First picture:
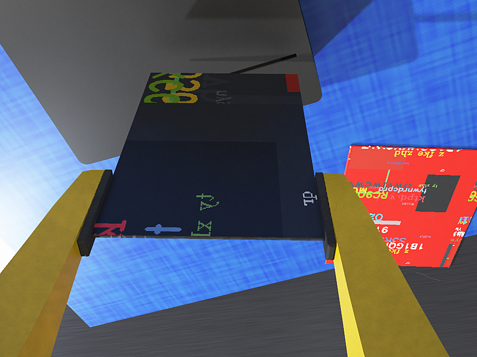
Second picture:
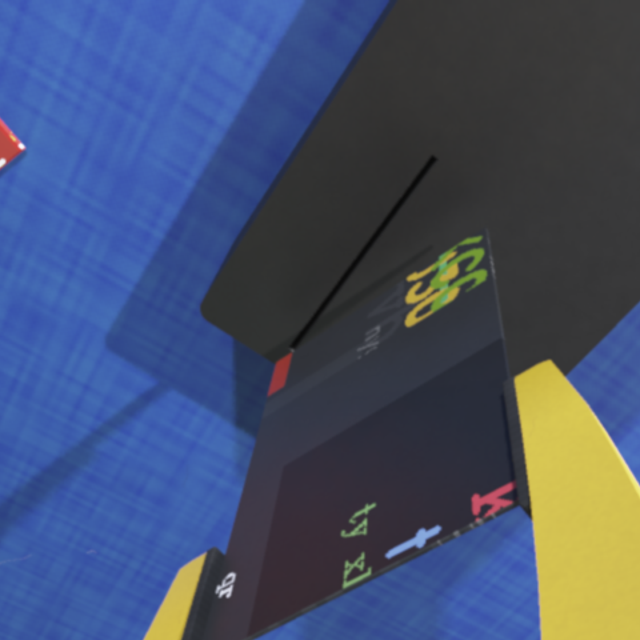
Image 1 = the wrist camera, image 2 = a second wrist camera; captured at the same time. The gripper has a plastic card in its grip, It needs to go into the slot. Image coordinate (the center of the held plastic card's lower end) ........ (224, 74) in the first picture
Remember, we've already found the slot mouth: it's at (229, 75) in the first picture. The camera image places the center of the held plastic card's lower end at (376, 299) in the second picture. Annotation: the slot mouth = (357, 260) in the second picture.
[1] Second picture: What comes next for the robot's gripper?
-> Turn the plastic card 18 degrees anticlockwise, as seen from its rear end. Shift the plastic card 0.54 cm to the left and 0.30 cm nearer to the camera. Then guide it straight in.
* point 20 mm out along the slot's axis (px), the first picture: (227, 101)
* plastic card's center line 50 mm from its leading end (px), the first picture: (216, 150)
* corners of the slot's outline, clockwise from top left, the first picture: (167, 91), (293, 54), (294, 57), (168, 94)
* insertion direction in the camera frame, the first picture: [0.01, -0.63, 0.78]
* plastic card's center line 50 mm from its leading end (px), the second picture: (363, 434)
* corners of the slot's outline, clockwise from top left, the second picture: (428, 160), (433, 164), (296, 347), (291, 344)
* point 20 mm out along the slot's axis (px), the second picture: (349, 299)
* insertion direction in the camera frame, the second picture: [0.04, -0.59, 0.81]
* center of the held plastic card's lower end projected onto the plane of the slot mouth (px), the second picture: (380, 278)
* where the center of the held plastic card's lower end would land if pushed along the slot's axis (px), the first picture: (225, 61)
